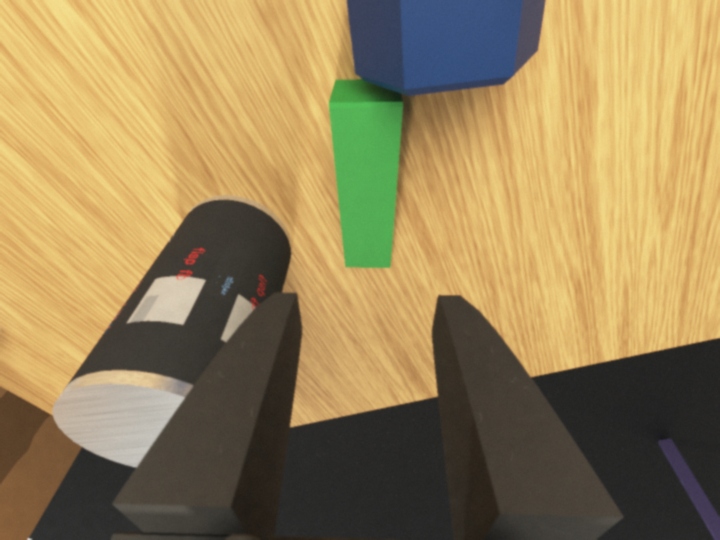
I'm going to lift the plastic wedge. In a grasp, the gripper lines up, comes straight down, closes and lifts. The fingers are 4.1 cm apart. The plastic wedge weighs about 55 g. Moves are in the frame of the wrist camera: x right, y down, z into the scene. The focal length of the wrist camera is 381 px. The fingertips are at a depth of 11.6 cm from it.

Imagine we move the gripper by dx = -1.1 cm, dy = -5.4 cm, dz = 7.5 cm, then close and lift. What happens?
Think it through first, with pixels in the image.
Open fingertips: [300, 188] and [382, 188]
Their height above the table: 1.7 cm
Way in: a finger hits the plastic wedge at [383, 183].
Answer: A finger hits the plastic wedge on the way in.

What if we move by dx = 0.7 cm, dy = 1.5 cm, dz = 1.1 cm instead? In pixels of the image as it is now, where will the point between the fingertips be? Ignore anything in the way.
[388, 351]

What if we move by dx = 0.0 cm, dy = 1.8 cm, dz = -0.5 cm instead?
[367, 375]
